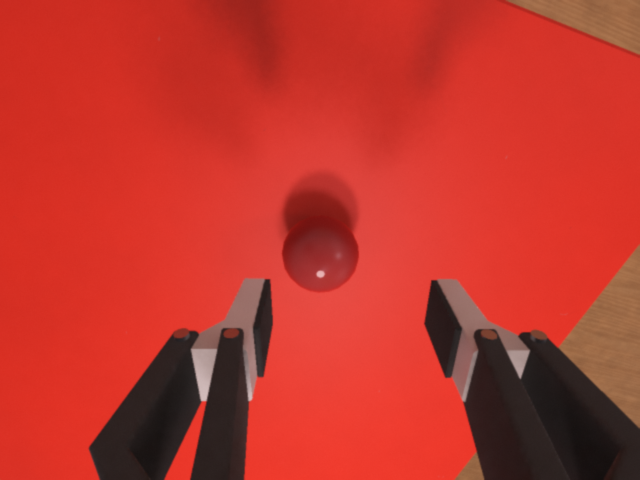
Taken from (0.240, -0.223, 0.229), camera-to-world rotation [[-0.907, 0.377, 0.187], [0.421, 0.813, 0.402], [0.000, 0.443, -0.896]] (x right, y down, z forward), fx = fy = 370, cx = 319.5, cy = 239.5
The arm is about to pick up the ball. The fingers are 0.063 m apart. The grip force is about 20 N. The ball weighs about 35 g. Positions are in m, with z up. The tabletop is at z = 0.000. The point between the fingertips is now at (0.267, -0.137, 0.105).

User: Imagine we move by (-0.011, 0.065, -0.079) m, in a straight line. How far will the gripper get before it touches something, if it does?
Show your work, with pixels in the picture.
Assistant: Path of the gripper's tip: (349, 301) to (394, 298)
Height above the table: 0.105 m to 0.026 m
After 0.076 m, a finger hits the ball at (319, 283).
Answer: About 0.076 m

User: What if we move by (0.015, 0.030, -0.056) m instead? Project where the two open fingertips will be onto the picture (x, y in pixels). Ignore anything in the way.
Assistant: (284, 291) and (393, 292)

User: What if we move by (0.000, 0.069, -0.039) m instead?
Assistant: (336, 351) and (446, 351)

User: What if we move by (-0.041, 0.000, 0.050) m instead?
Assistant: (386, 360) and (624, 361)
